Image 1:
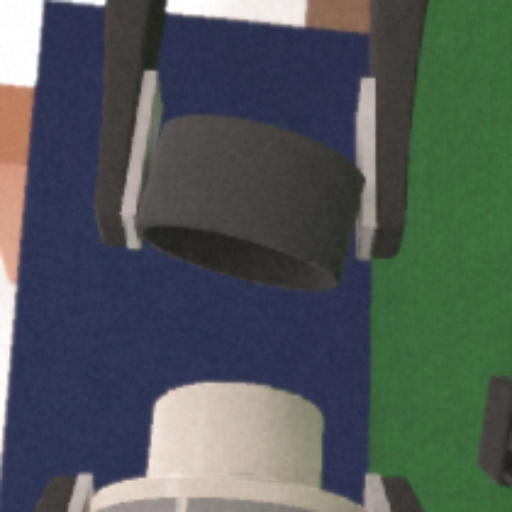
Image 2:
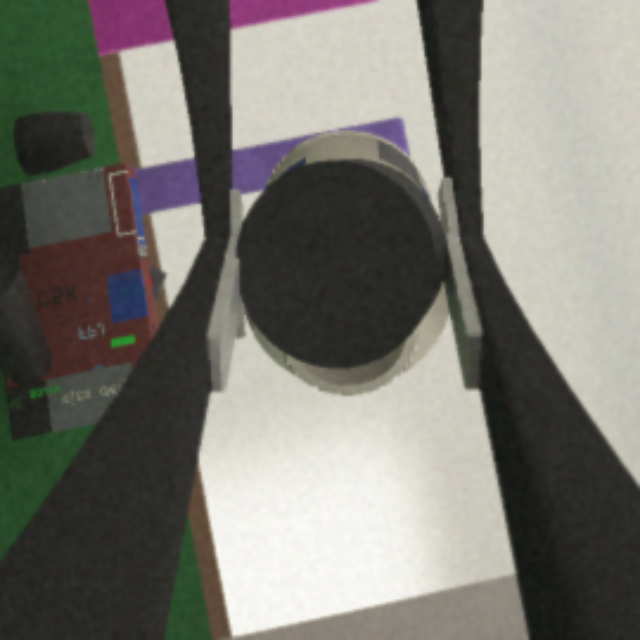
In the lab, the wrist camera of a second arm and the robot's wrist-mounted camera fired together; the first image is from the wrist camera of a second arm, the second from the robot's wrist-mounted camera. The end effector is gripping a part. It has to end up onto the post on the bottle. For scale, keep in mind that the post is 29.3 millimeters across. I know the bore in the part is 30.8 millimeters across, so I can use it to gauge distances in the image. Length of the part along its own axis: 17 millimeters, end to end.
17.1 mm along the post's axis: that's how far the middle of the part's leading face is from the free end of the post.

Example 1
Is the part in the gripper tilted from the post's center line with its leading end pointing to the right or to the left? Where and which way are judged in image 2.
right

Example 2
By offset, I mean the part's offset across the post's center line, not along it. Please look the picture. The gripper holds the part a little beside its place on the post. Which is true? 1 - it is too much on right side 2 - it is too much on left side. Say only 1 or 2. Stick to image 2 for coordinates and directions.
1

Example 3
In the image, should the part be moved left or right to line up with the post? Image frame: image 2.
Left

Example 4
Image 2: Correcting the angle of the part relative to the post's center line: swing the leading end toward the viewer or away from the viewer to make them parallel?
toward

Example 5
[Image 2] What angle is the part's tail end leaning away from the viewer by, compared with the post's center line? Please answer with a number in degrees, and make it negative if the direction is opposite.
-16

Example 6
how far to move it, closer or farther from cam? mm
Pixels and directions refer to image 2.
farther, 24.4 mm

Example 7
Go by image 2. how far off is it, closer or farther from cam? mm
closer, 24.4 mm

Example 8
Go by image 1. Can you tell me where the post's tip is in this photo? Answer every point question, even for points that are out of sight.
[238, 412]

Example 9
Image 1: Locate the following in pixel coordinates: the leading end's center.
[236, 258]

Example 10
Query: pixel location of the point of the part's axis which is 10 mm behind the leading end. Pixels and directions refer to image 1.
[252, 200]

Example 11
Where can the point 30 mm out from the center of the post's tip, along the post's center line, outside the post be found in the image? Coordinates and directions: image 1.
[249, 261]

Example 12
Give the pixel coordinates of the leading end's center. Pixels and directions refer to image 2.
[353, 252]

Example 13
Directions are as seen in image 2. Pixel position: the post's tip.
[348, 332]

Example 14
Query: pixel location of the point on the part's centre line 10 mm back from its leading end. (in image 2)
[342, 258]

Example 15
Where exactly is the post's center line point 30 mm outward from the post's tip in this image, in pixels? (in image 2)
[349, 412]

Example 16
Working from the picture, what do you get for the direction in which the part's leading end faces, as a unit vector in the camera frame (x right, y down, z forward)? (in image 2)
[0.18, 0.07, 0.98]

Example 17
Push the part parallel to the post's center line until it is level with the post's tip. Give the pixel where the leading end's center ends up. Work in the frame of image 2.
[352, 218]

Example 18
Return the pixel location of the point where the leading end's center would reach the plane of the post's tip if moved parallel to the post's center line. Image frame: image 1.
[228, 357]
